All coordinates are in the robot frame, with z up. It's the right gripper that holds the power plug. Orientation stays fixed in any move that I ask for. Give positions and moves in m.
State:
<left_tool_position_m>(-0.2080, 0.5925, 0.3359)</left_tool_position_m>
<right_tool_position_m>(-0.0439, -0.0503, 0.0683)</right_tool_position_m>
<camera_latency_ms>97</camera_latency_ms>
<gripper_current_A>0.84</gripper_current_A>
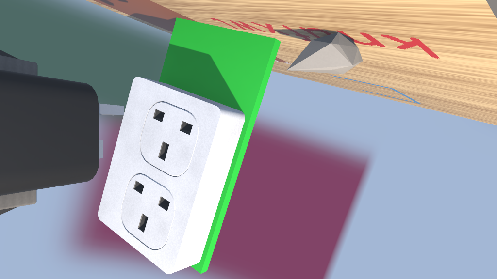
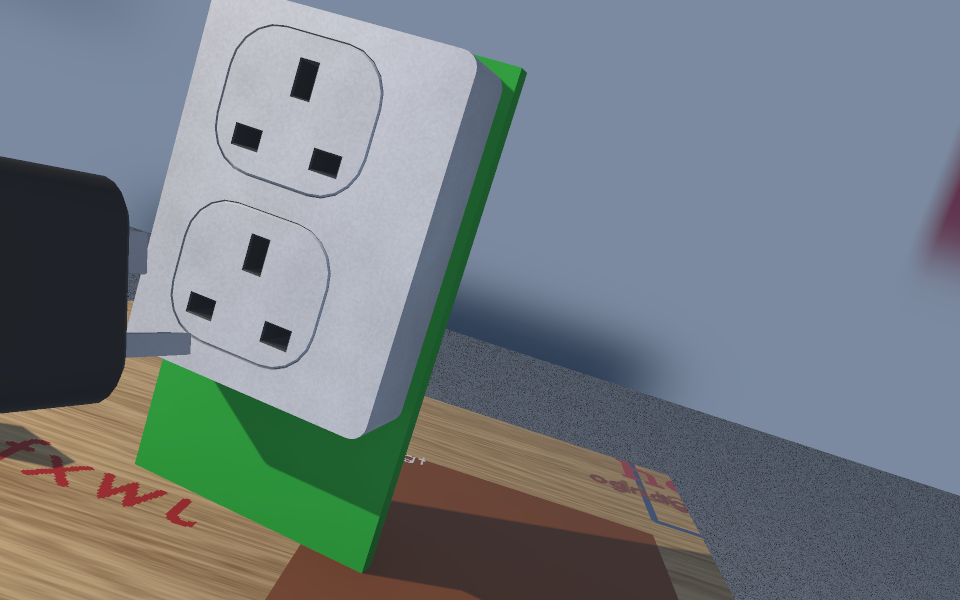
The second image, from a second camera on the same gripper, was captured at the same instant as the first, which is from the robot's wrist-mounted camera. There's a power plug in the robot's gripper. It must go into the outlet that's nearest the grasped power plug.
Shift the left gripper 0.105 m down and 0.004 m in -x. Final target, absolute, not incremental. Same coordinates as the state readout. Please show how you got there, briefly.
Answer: Now at (-0.2080, 0.5925, 0.3359)
Move by (-0.0040, 0.0000, -0.1050)
x: -0.2080 - 0.0040 = -0.2120
y: 0.5925 + 0.0000 = 0.5925
z: 0.3359 - 0.1050 = 0.2309
Answer: (-0.2120, 0.5925, 0.2309)
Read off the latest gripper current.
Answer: 0.84 A
